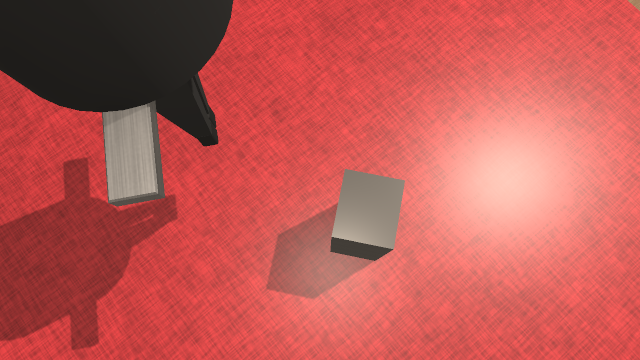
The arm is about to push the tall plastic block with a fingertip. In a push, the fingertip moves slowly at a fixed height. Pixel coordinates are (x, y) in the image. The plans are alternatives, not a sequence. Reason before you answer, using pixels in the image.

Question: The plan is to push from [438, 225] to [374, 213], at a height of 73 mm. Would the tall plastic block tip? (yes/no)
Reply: Center of mass: [362, 221]
The push is 73 mm up, and the edge of the base is 15 mm past the center of mass.
Tipping takes table friction over about 0.2, and most tables have more.
Answer: yes

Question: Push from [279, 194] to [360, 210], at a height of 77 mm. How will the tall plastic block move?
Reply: Center of mass: [362, 221]
The push is 77 mm up, and the edge of the base is 15 mm past the center of mass.
Tipping takes table friction over about 0.2, and most tables have more.
Answer: It starts to tip over.
